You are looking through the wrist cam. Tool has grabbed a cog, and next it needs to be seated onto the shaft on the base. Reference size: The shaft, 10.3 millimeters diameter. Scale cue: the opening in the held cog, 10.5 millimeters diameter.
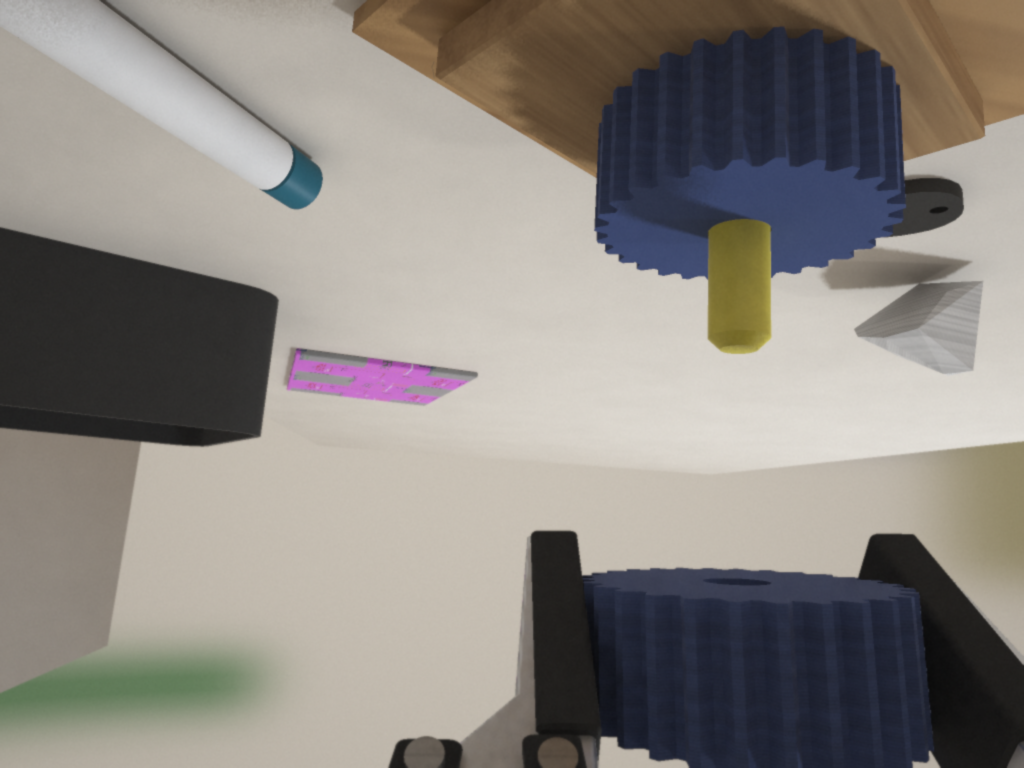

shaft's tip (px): [738, 349]
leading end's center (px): [736, 581]
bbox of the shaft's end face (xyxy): [719, 345, 758, 354]
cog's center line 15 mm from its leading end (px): [741, 681]
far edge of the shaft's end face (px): [738, 354]
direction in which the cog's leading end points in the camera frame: [0.01, -0.98, 0.18]
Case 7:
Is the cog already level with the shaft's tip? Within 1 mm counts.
no
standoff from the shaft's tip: 38.0 mm
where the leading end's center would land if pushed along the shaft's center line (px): [737, 351]
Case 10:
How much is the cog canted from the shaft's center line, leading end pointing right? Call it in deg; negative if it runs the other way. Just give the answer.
-2.9
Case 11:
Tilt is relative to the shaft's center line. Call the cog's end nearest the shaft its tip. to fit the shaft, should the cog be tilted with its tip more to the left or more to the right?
right
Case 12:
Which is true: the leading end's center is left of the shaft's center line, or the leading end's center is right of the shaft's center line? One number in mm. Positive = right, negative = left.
-0.3
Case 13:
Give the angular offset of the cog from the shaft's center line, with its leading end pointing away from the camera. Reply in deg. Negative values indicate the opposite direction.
-1.3
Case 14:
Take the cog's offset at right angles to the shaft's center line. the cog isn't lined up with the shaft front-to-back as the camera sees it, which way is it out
back, away from the camera
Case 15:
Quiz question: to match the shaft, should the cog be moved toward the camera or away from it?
Toward it
